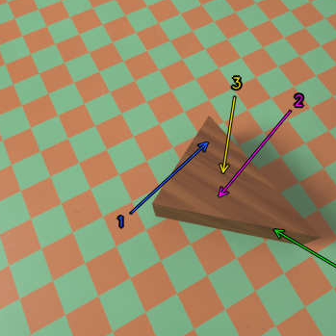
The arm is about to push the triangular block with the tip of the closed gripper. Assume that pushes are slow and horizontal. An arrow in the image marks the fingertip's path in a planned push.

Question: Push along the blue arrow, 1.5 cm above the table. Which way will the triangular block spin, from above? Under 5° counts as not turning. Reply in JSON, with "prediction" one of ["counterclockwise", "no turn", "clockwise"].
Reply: {"prediction": "clockwise"}
